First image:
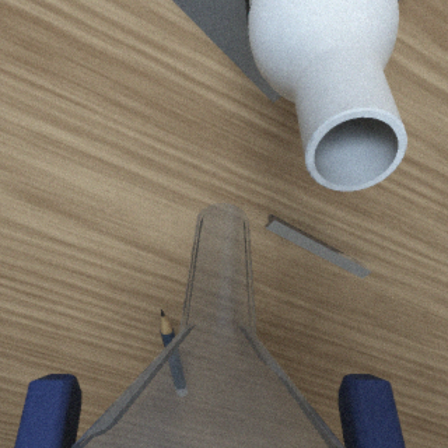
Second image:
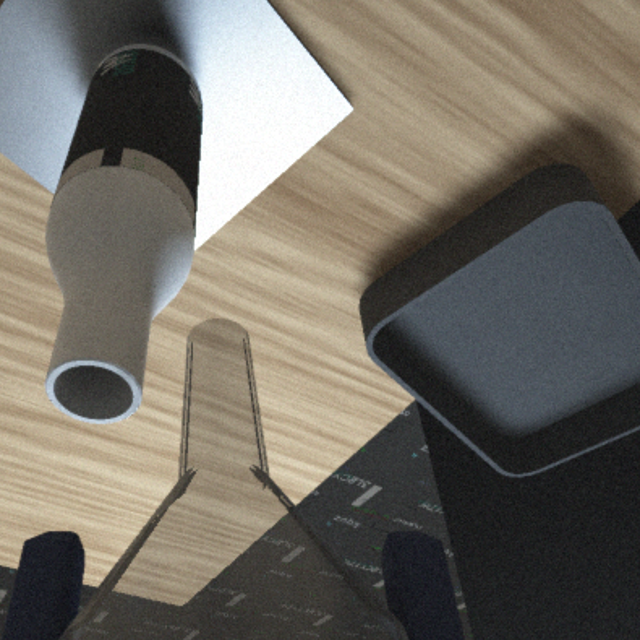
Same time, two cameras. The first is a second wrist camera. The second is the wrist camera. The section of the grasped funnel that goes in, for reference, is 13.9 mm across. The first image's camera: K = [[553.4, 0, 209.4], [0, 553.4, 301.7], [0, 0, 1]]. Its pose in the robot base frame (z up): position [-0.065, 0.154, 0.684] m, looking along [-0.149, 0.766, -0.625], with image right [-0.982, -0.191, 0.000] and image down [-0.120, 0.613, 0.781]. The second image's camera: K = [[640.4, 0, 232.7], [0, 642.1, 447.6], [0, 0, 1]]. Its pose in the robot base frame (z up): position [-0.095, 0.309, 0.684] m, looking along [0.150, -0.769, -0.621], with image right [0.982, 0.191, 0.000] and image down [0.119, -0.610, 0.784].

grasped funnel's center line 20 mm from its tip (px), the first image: (219, 295)
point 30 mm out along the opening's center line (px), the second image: (69, 523)
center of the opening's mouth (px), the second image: (93, 393)
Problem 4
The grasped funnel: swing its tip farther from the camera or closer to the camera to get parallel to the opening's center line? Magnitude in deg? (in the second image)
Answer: 1° farther
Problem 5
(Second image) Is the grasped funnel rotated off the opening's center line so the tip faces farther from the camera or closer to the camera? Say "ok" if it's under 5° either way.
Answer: ok
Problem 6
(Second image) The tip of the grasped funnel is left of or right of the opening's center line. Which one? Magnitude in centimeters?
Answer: 2.19 cm right
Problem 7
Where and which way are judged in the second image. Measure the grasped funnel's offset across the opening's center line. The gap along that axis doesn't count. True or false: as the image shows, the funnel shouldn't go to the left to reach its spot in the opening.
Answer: False
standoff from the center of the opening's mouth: 0.24 cm
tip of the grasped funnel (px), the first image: (222, 223)
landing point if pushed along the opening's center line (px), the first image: (222, 215)
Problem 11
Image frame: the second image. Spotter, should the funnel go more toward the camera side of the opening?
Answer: No
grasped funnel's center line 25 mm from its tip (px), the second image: (222, 455)
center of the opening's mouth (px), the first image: (355, 153)
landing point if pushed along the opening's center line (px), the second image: (218, 333)
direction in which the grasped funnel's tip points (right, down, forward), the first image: [0.04, -0.77, 0.64]
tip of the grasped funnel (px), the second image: (218, 342)
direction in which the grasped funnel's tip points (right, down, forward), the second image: [-0.04, -0.80, 0.60]
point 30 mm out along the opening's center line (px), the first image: (387, 271)
